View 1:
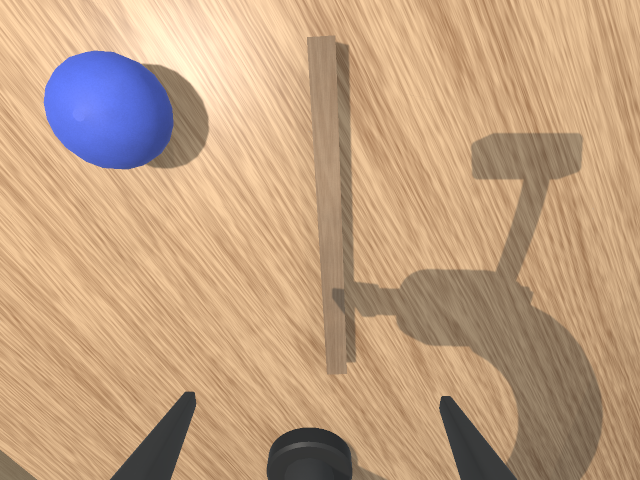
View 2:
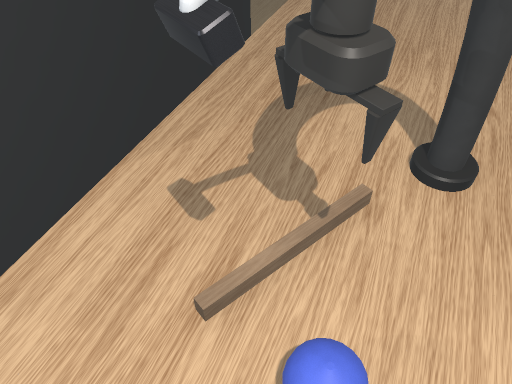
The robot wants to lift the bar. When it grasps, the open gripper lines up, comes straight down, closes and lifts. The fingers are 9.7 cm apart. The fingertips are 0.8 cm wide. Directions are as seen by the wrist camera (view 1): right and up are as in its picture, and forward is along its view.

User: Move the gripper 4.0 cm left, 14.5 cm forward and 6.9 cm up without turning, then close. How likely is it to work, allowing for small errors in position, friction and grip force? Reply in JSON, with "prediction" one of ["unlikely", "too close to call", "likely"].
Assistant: {"prediction": "unlikely"}
